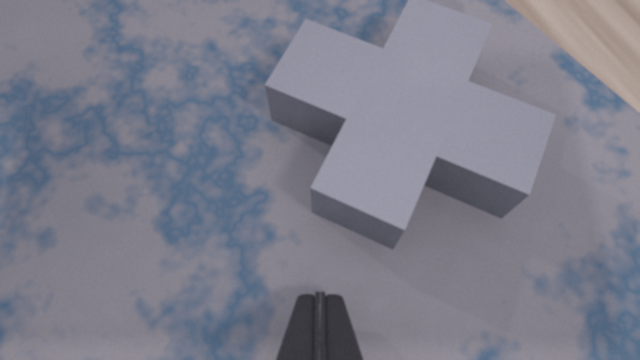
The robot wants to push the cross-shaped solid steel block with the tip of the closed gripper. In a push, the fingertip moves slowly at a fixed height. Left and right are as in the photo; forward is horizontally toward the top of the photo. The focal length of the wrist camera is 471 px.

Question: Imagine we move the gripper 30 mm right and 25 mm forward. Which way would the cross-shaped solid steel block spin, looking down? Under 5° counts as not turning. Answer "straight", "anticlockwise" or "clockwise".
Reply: anticlockwise
